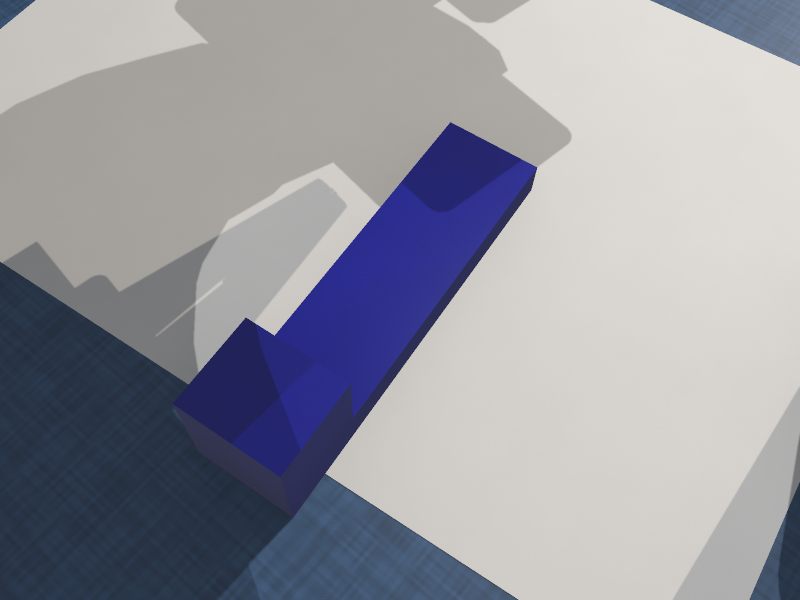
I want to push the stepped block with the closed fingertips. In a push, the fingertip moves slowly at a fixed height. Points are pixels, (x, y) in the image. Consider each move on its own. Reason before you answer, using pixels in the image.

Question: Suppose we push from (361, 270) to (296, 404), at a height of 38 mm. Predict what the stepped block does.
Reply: Center of mass: (350, 329)
The line of the push goes through the center of mass.
That leaves almost no lever to turn it.
Answer: It slides along with almost no turn.

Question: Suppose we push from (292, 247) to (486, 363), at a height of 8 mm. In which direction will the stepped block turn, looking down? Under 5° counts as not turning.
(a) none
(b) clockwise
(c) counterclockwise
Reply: Center of mass: (350, 329)
Looking along the push, its line passes 18 mm left of the center of mass.
Pushing on the left turns it clockwise.
Answer: b

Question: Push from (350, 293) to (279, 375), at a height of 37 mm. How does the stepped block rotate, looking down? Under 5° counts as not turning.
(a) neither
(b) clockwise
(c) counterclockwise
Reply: Center of mass: (350, 329)
Looking along the push, its line passes 1 mm right of the center of mass.
That leaves almost no lever to turn it.
Answer: a

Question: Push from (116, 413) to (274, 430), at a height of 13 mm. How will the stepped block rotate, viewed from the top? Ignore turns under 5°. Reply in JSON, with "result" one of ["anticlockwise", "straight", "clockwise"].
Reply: Center of mass: (350, 329)
Looking along the push, its line passes 39 mm right of the center of mass.
Pushing on the right turns it counterclockwise.
Answer: {"result": "anticlockwise"}

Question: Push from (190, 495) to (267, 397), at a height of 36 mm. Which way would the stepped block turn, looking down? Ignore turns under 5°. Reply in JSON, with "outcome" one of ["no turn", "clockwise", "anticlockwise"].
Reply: Center of mass: (350, 329)
Looking along the push, its line passes 1 mm left of the center of mass.
That leaves almost no lever to turn it.
Answer: {"outcome": "no turn"}
